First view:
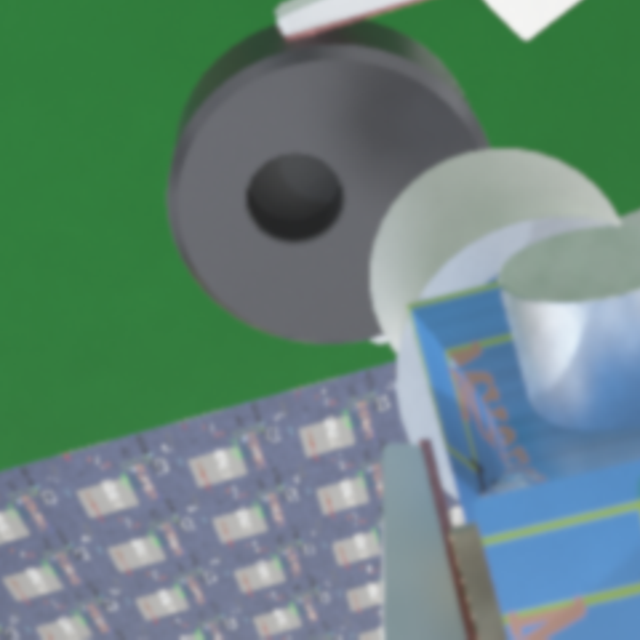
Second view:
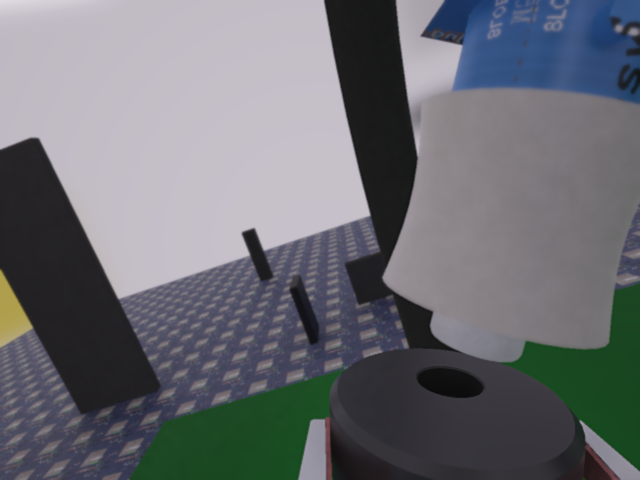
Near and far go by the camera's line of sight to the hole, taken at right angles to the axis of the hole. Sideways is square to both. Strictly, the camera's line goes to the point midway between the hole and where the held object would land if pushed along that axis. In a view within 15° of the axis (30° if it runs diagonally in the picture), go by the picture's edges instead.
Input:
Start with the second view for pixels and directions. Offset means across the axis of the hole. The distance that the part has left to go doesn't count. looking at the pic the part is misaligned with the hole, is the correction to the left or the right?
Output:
to the left

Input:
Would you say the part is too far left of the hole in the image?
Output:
No

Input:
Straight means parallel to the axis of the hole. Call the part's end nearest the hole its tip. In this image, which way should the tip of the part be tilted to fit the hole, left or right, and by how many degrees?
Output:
Right, 11 degrees

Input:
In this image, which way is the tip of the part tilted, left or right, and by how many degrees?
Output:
Left, 11 degrees

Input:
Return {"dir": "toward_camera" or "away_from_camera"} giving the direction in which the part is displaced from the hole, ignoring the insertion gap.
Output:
{"dir": "toward_camera"}

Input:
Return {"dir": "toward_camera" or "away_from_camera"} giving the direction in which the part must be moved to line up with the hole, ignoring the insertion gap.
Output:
{"dir": "away_from_camera"}

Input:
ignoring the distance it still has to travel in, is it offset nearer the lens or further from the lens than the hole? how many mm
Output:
nearer the lens, 27 mm
